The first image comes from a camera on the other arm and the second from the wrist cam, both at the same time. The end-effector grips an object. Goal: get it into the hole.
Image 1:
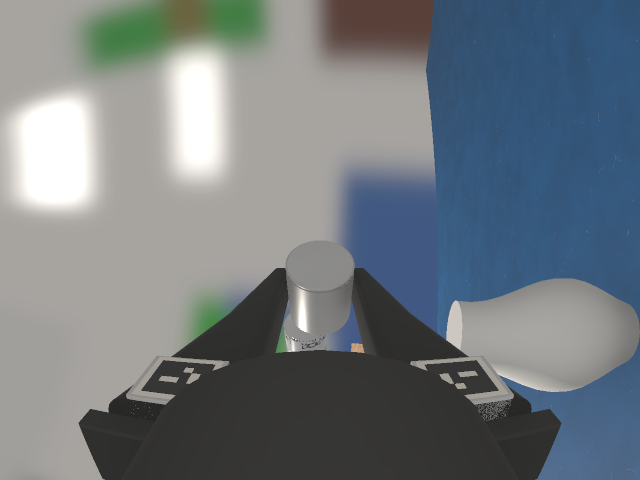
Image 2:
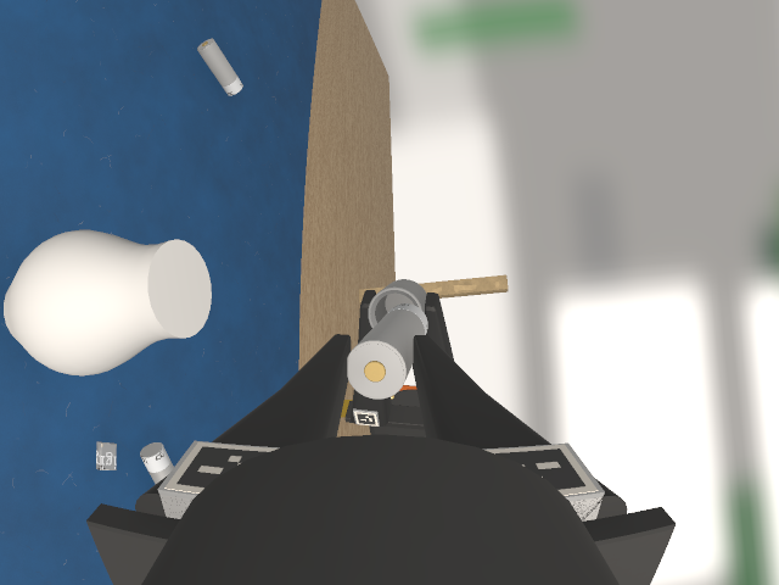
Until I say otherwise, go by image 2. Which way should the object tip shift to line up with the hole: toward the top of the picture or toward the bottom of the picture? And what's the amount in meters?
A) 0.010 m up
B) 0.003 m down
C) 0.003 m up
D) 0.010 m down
C

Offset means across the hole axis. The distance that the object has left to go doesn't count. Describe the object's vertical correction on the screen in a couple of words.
Move it up

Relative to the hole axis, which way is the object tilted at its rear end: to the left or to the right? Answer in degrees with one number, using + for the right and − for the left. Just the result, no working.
0

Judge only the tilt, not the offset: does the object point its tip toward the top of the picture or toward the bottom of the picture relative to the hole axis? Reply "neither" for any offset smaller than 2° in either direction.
neither

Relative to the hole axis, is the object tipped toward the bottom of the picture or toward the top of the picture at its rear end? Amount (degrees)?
0°
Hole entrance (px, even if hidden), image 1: [319, 310]
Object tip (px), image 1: [305, 324]
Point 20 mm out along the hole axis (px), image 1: [319, 333]
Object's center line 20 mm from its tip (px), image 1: [306, 345]
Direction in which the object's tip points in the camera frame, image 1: [0.00, -0.73, -0.68]
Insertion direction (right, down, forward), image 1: [0.00, -0.73, -0.68]
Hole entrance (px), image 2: [395, 315]
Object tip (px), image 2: [406, 324]
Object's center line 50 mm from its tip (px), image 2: [386, 353]
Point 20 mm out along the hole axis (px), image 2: [387, 323]
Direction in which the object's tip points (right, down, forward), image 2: [0.19, -0.15, 0.97]
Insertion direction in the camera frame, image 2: [0.18, -0.16, 0.97]
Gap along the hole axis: 0.008 m
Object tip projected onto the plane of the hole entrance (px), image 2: [408, 320]
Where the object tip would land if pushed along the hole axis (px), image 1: [304, 314]

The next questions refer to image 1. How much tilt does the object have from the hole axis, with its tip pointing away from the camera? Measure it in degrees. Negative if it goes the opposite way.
0
